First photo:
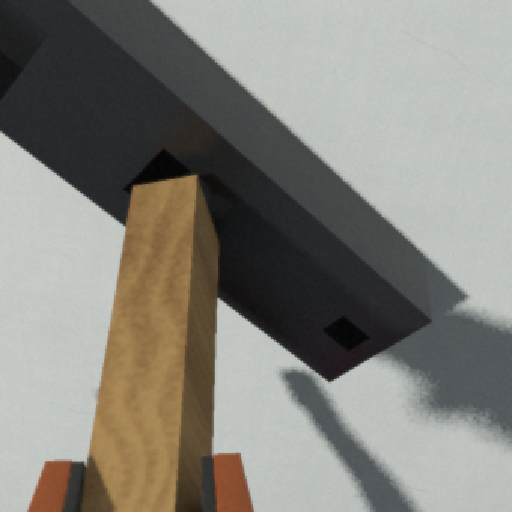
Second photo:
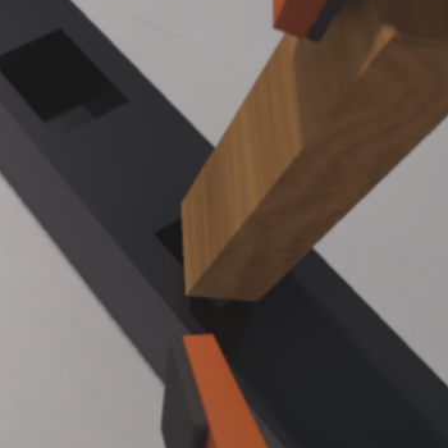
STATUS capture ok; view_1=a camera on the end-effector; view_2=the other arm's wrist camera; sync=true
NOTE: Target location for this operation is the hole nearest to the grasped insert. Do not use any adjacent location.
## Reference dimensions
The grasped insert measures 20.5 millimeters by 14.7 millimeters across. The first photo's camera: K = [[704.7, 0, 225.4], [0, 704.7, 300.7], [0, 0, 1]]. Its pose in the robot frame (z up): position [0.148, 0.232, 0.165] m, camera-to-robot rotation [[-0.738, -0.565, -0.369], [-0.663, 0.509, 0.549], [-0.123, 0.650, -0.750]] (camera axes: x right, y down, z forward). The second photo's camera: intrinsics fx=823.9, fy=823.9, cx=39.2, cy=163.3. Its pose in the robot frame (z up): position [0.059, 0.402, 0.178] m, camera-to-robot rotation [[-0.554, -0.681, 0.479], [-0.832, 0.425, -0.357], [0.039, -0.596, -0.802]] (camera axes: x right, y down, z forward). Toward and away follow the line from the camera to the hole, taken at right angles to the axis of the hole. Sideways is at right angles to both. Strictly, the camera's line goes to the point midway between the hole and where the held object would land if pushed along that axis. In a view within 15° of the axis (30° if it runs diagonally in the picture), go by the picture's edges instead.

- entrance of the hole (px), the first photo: (178, 197)
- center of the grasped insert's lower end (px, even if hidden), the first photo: (177, 213)
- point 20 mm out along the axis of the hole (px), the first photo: (161, 249)
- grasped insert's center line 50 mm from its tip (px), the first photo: (161, 391)
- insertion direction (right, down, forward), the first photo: [0.12, -0.65, 0.75]
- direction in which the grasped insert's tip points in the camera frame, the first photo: [0.01, -0.73, 0.68]
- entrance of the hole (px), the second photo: (212, 252)
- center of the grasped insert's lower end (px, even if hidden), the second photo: (217, 252)
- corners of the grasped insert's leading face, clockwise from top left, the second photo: (184, 208), (244, 214), (252, 298), (188, 293)
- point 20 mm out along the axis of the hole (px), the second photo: (234, 199)
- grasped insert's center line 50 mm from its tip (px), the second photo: (316, 126)
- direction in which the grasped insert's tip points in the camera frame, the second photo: [-0.12, 0.48, 0.87]
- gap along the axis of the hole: 3.6 mm
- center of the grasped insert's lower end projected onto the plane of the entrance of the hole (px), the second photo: (213, 261)
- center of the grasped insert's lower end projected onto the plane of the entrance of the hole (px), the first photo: (180, 205)
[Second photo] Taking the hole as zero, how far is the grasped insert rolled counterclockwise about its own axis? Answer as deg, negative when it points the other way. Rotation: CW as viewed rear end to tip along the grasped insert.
-35
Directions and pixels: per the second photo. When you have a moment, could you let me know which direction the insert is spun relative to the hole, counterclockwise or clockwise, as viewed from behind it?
Clockwise
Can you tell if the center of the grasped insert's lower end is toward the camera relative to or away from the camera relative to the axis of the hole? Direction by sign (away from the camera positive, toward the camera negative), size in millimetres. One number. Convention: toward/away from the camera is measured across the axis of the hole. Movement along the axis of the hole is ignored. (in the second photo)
-1.8
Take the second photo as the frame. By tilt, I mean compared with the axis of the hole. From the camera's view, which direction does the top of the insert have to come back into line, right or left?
Left
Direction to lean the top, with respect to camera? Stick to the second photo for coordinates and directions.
Away from the camera.
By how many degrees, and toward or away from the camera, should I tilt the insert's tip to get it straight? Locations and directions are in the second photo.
5 degrees, toward the camera.
